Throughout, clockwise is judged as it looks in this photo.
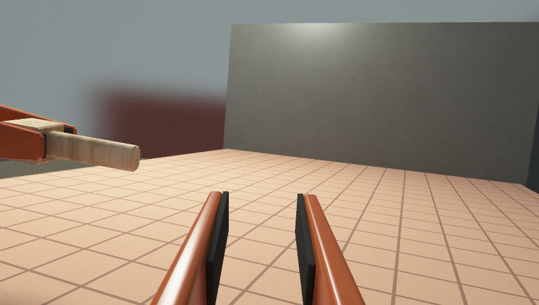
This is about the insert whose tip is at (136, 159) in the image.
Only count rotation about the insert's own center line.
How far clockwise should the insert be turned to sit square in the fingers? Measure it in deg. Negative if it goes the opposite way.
0
